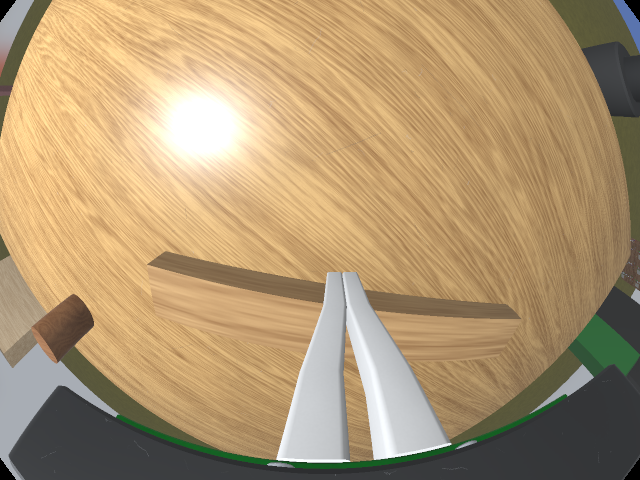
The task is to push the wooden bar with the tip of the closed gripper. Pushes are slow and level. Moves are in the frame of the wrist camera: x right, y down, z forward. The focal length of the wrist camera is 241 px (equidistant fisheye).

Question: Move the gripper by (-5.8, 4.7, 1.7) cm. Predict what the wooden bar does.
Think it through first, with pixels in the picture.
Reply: The push goes from (342, 282) to (250, 345).
In the picture, it goes mostly left.
The center of mass is at (354, 324).
The push's line passes above the center of mass.
Pushing left, above the center of mass, turns it counterclockwise.
Answer: It slides, and turns counterclockwise by about 20° (seen from above).
